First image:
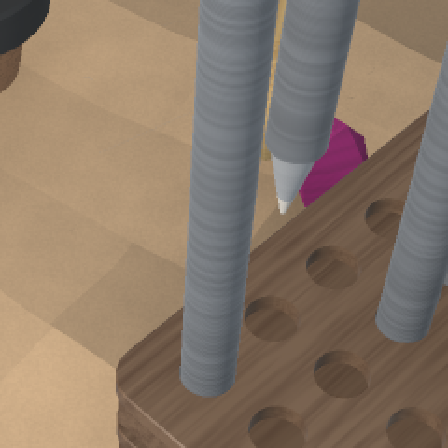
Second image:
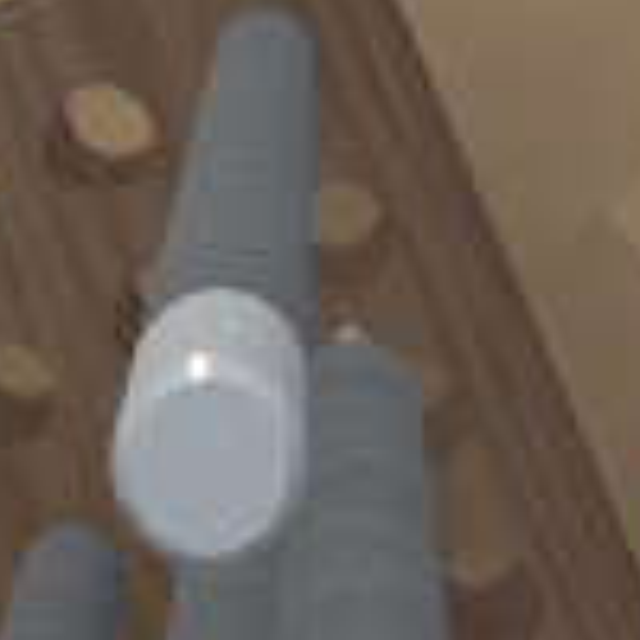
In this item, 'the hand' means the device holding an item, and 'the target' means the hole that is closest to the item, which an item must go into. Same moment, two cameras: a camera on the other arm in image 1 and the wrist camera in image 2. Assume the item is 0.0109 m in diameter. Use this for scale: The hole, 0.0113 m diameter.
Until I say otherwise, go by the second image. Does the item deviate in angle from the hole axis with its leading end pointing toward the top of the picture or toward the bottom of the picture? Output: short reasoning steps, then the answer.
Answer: Leading end at (349, 333)
50 mm back along its center line: (359, 594)
If it were straight, that would be at (358, 564)
The difference has a component of 30.1 px toward the bottom of the picture
At about 16.53 px/mm, that's 30.1 / 16.53 = 1.8 mm
Its rear end leans asin(1.8 / 50) = 2° that way, so its leading end points toward the top of the picture
So: Up
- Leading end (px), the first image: (282, 211)
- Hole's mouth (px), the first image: (272, 318)
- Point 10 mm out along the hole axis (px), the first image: (276, 288)
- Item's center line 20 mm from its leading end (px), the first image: (297, 132)
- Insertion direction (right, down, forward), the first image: [0.00, 0.53, 0.85]
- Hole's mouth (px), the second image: (335, 241)
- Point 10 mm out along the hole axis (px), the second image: (336, 269)
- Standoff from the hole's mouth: 32.0 mm
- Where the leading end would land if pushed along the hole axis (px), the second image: (346, 237)
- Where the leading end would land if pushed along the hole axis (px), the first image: (268, 315)
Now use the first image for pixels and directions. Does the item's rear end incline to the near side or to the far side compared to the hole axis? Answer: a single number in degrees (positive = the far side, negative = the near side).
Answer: +1
